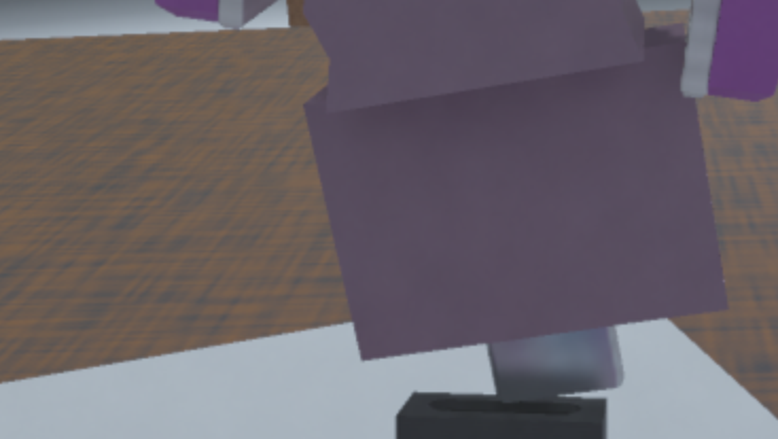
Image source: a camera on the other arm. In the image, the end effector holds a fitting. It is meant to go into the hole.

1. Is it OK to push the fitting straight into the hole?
No. Swing the fitting's rear end 11° right and 9° away from the camera, pivoting on its tip. Shift the fitting 0.5 cm left and 0.1 cm towards the camera. Then push it straight in.

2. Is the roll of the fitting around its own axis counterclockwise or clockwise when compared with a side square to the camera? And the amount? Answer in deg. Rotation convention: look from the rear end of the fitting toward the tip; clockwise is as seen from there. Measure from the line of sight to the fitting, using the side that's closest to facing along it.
8° clockwise

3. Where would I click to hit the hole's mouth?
(504, 406)

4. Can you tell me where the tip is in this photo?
(561, 391)

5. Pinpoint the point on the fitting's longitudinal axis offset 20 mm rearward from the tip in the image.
(521, 185)

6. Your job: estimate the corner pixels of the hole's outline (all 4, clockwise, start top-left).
(439, 400), (573, 405), (571, 412), (434, 408)

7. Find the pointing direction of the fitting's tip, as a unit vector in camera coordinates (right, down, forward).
[0.18, 0.96, 0.22]

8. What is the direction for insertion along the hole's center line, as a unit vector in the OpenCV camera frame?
[-0.01, 1.00, 0.07]

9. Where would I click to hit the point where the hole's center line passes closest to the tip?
(504, 393)

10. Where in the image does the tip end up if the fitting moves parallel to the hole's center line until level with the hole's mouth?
(561, 404)

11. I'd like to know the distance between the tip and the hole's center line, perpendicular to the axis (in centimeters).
0.5
